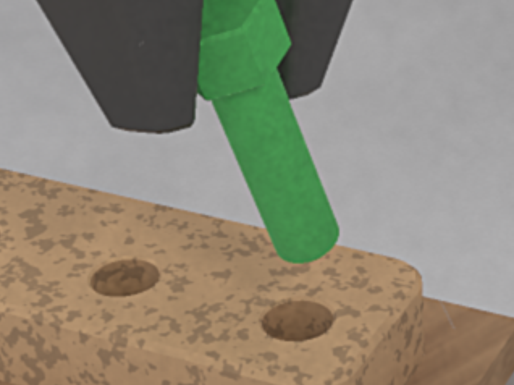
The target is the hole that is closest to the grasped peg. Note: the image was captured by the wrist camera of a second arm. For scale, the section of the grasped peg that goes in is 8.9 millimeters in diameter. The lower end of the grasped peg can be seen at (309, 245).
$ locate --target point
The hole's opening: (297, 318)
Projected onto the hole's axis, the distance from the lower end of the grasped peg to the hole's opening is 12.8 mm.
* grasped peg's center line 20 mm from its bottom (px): (264, 136)
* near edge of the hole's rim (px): (298, 339)
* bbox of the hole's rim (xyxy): [261, 297, 333, 339]
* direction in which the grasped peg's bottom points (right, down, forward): [0.24, 0.76, 0.60]
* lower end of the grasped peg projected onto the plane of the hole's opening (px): (315, 325)
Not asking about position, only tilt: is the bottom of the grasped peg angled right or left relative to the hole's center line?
right
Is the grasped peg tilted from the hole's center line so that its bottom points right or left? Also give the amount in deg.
14° right
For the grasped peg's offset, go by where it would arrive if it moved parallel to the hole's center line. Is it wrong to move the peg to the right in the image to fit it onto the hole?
Yes
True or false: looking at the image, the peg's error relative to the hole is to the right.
True
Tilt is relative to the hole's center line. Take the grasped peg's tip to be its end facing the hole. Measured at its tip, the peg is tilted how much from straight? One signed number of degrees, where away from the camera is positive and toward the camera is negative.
+12°
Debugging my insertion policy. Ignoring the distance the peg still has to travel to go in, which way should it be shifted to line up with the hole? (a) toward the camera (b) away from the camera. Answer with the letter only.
b
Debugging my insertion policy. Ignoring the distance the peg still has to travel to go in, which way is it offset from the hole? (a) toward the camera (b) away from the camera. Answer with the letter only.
a
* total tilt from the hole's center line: 18°
